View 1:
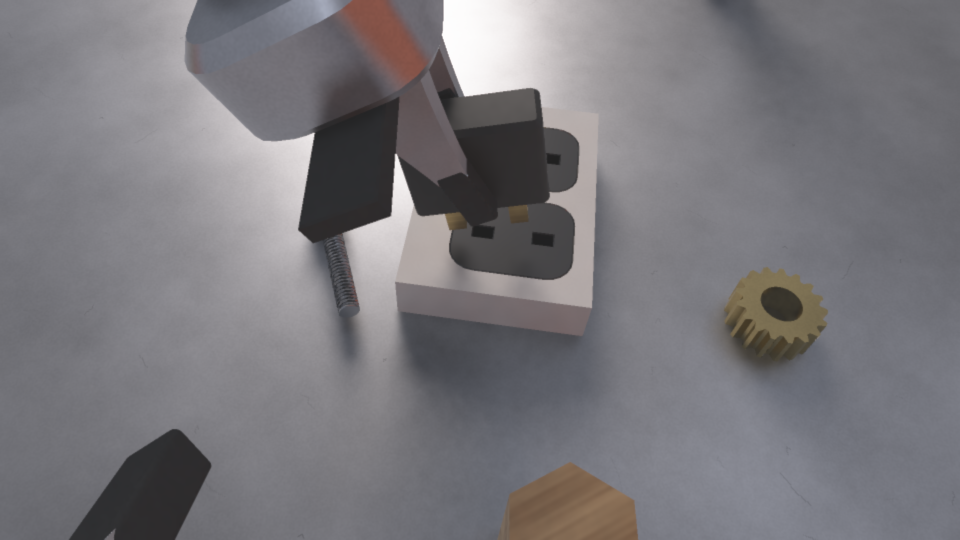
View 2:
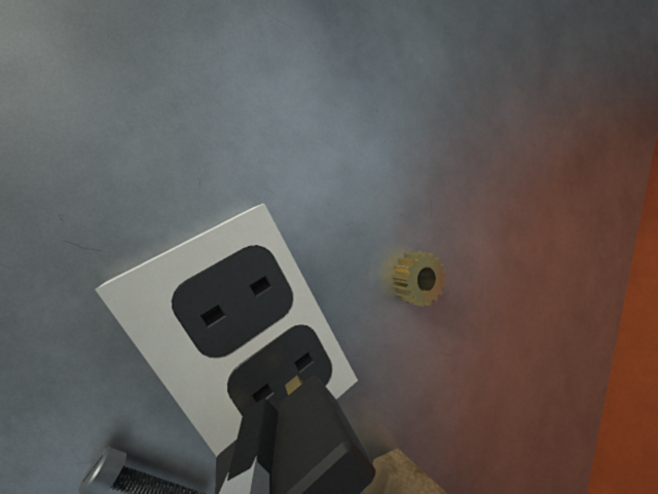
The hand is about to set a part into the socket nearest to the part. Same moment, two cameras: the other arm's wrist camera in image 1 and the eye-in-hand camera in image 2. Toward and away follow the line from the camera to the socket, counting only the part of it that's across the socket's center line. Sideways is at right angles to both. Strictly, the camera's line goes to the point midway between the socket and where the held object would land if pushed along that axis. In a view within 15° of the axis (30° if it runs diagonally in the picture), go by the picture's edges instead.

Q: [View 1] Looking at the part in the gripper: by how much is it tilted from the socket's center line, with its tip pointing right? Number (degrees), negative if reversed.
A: 11
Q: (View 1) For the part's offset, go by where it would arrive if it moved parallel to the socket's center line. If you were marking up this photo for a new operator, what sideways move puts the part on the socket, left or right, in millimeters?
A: Right, 9.2 mm
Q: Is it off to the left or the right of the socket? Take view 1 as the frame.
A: left
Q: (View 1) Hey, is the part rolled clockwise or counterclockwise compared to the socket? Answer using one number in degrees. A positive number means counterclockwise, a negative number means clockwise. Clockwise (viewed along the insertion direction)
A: 9
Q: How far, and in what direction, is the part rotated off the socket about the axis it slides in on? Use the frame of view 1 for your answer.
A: 9 degrees counterclockwise
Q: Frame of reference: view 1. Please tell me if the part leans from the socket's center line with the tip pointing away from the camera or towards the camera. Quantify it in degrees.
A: Away, 2 deg
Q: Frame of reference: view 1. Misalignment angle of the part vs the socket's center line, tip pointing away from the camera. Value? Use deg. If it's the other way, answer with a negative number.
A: 2
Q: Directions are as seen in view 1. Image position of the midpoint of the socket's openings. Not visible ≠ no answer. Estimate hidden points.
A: (513, 235)
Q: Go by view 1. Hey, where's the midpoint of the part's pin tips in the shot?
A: (488, 222)
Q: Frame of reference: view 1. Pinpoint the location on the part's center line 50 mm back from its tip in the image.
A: (466, 117)
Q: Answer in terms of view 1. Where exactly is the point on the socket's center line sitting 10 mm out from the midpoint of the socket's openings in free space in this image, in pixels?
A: (515, 217)
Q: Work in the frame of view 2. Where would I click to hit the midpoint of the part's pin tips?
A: (272, 400)
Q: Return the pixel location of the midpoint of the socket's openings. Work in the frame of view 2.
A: (284, 377)
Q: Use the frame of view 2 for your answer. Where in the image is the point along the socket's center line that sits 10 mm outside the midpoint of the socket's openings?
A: (292, 387)
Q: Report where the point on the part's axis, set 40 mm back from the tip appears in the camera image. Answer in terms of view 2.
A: (292, 482)
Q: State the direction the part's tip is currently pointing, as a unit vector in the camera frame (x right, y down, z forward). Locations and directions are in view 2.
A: [-0.32, -0.15, 0.94]
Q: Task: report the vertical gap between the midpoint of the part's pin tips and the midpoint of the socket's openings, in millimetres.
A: 6.8 mm
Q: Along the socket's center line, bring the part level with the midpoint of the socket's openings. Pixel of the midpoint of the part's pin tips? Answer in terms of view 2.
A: (267, 393)
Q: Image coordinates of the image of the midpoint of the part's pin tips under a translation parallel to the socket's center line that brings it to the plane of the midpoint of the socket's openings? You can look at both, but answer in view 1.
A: (487, 234)
